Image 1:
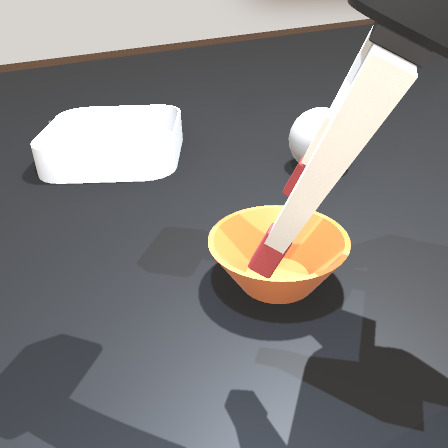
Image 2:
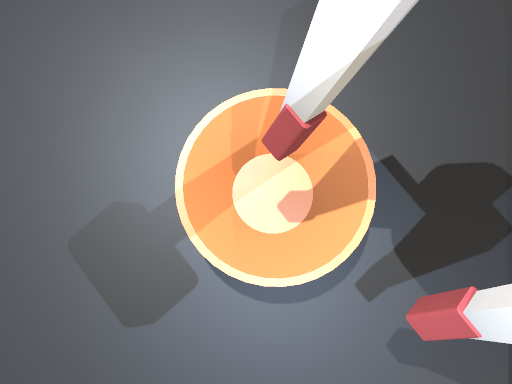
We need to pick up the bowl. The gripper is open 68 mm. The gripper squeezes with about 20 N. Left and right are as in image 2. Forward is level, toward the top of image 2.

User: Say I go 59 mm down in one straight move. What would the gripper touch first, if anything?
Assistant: The bowl
